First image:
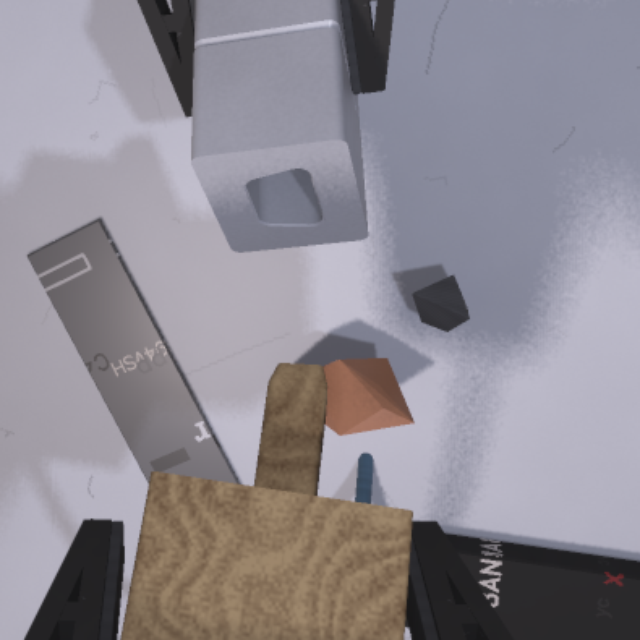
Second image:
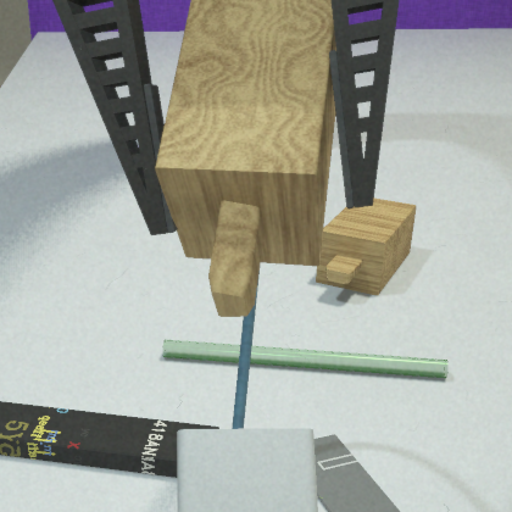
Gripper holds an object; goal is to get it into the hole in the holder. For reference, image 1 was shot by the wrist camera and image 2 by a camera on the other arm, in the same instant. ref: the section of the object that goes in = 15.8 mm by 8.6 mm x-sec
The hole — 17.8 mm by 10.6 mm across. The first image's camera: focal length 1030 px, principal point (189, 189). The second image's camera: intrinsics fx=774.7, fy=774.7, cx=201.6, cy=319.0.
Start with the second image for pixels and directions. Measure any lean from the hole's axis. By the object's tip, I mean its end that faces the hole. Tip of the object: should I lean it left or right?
Right.
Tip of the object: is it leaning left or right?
Left.
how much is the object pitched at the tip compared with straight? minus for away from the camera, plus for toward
+3°
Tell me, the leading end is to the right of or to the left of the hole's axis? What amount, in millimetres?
left, 1.6 mm
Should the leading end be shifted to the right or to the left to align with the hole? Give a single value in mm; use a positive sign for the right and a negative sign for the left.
1.6
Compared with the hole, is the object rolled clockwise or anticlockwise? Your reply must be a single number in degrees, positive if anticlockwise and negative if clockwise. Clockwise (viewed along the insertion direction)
-9
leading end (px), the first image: (300, 375)
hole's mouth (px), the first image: (284, 201)
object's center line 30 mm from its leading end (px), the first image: (274, 586)
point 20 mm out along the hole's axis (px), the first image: (287, 312)
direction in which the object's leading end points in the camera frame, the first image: [0.17, -0.88, 0.44]
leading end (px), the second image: (230, 305)
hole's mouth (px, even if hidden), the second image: (241, 445)
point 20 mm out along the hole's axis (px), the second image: (239, 348)
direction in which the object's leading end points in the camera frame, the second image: [-0.15, 0.91, -0.39]
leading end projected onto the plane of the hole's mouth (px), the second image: (233, 447)
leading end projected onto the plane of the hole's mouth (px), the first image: (294, 204)
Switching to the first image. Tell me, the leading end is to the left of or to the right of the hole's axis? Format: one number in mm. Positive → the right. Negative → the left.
1.7
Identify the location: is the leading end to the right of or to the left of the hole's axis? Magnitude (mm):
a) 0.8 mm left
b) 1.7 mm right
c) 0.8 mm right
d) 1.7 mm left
b
